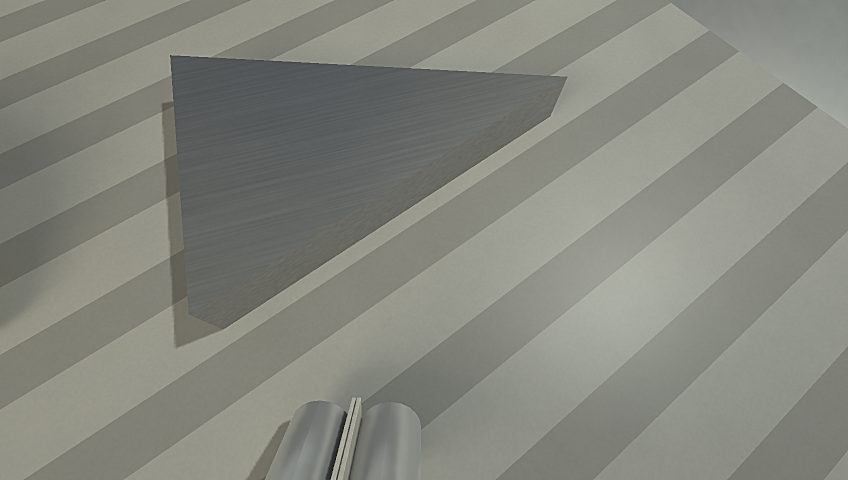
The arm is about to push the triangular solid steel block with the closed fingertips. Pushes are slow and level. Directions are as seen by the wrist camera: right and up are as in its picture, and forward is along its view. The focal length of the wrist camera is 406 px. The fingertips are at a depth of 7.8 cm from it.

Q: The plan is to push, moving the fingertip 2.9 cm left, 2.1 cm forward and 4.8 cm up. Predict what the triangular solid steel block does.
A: It slides, and turns clockwise by about 35° (seen from above).

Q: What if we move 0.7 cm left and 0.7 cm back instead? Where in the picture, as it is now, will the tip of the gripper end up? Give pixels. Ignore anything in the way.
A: (311, 449)

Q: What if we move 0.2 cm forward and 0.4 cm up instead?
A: (359, 407)
